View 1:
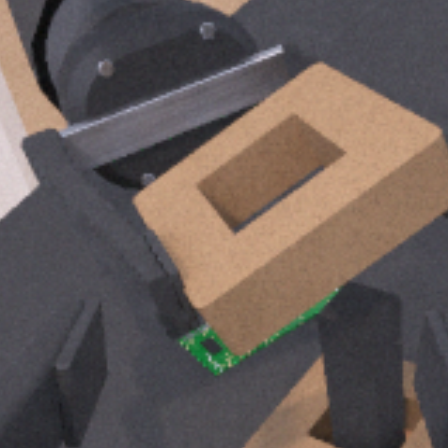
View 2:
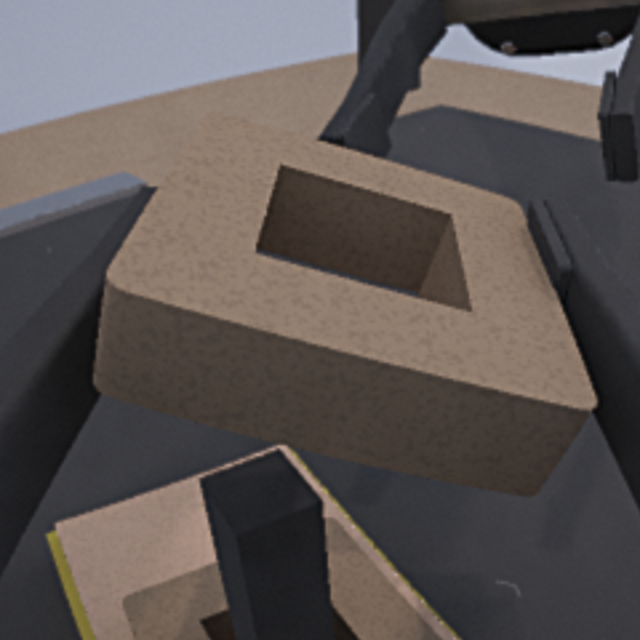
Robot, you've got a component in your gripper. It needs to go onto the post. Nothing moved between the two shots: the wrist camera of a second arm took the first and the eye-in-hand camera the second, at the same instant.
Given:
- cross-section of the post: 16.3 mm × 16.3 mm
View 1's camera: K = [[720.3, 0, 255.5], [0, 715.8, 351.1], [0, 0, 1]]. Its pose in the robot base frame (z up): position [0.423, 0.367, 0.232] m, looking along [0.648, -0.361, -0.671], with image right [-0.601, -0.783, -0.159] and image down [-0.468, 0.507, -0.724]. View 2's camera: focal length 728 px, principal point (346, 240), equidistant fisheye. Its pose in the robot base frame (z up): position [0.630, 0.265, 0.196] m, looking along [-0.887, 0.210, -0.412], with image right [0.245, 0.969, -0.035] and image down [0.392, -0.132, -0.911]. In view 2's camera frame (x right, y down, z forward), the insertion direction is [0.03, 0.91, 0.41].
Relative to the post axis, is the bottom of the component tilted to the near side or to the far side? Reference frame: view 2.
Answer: far side
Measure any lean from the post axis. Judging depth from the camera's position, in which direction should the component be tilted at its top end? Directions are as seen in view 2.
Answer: Away from the camera's position
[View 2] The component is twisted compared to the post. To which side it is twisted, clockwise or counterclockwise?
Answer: Clockwise
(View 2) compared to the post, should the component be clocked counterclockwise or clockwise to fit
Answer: counterclockwise
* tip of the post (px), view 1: (358, 305)
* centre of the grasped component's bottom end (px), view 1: (297, 221)
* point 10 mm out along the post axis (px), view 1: (356, 275)
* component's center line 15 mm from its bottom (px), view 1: (266, 172)
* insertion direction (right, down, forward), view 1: [0.16, 0.72, 0.67]
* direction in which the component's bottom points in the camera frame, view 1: [0.47, 0.60, 0.64]
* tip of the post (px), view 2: (259, 489)
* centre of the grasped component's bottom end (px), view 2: (334, 319)
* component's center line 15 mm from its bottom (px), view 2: (365, 234)
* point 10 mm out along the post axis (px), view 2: (252, 446)
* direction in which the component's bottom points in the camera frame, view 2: [-0.29, 0.84, 0.46]
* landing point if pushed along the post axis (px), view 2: (343, 482)
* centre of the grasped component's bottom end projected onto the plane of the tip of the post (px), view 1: (312, 328)
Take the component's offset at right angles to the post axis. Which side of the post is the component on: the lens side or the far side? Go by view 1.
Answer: the lens side
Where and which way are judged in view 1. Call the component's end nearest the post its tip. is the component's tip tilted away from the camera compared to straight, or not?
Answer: yes
